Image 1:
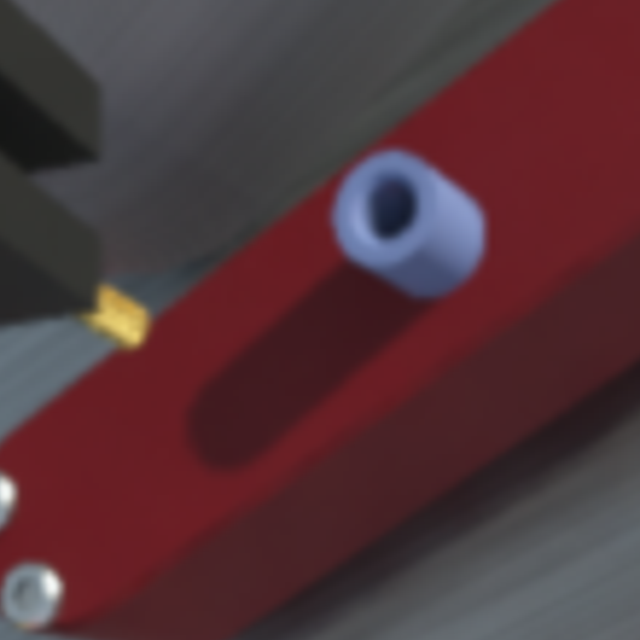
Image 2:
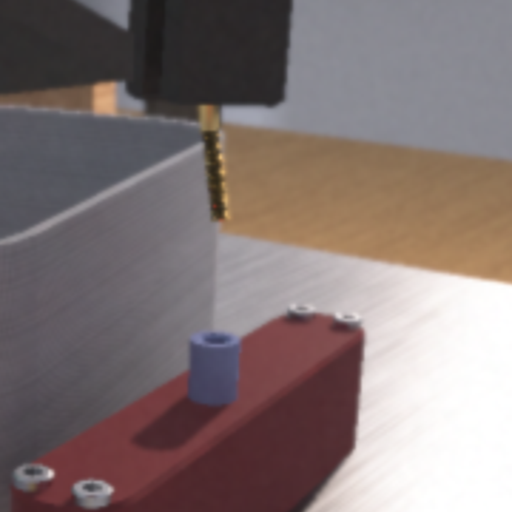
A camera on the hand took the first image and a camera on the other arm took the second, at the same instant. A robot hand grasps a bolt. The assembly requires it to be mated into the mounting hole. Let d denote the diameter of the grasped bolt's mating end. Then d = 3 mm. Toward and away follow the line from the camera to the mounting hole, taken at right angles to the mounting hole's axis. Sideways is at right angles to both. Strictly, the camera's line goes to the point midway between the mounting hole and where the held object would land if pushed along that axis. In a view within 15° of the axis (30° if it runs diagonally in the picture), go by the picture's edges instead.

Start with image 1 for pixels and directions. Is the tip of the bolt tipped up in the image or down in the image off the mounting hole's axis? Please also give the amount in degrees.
Unclear from this view: probably between 16° up and 16° down. I'd look again from closer, or from another side.

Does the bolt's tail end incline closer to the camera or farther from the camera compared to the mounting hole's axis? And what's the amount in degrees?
Can't tell exactly from this view: probably between 15° closer and 21° farther. A closer look or another angle would help.

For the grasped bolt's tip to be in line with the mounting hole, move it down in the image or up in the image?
up

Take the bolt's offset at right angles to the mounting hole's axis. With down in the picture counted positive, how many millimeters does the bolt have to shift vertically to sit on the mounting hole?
-16.0 mm
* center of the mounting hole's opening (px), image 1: [385, 209]
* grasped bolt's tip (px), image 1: [131, 327]
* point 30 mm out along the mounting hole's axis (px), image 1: [211, 88]
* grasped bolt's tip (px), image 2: [220, 220]
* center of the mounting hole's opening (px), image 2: [215, 338]
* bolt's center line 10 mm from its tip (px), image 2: [212, 154]
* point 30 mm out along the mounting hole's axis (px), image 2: [223, 162]
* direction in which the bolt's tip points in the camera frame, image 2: [0.12, 0.95, 0.29]
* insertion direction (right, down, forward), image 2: [-0.02, 0.93, 0.36]
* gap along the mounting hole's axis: 2.42 cm
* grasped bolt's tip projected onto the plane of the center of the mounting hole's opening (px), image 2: [213, 370]
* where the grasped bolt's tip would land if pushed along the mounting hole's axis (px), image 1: [277, 393]

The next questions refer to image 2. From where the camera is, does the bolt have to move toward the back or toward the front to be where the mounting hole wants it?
back

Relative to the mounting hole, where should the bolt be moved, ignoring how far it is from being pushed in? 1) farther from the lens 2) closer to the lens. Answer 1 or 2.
1
